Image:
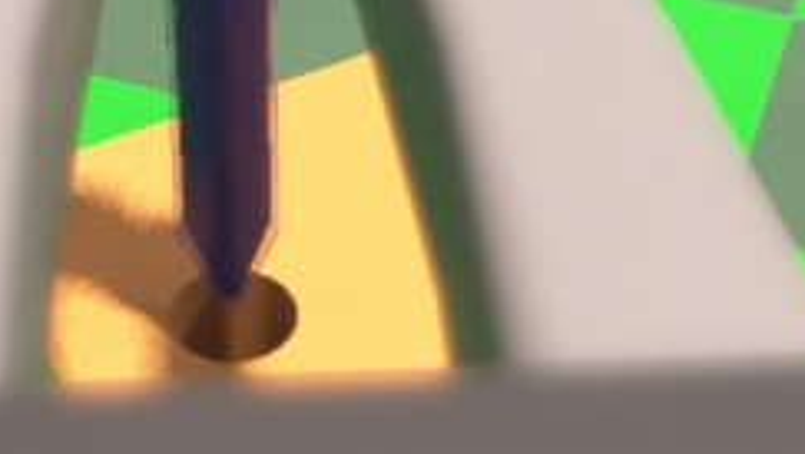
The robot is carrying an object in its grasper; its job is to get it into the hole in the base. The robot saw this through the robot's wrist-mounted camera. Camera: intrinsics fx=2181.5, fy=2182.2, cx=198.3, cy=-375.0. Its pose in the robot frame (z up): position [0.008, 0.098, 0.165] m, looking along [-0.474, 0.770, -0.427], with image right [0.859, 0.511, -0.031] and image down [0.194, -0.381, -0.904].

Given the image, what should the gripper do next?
It's lined up and straight, so slide it straight in.
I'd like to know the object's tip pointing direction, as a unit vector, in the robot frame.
[0.00, 0.00, -1.00]
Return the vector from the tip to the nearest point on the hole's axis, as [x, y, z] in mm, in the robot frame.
[0.0, 0.4, 0.0]
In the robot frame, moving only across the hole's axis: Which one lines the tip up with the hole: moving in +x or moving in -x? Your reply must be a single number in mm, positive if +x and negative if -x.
0.0
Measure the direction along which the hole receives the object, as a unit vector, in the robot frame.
[0.00, 0.00, -1.00]
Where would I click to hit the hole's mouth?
(233, 314)
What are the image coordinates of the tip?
(229, 297)
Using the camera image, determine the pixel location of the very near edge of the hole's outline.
(234, 363)
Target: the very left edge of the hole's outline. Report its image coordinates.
(167, 316)
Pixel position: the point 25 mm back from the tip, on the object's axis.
(221, 35)
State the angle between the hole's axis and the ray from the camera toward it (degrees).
47°
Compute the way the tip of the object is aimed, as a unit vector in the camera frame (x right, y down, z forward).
[0.03, 0.90, 0.43]
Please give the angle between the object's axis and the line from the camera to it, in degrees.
48°
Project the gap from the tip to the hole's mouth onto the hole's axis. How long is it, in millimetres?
2.1 mm
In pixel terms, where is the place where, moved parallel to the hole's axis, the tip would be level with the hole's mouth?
(230, 317)
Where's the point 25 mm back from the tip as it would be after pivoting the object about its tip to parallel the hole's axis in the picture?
(221, 35)
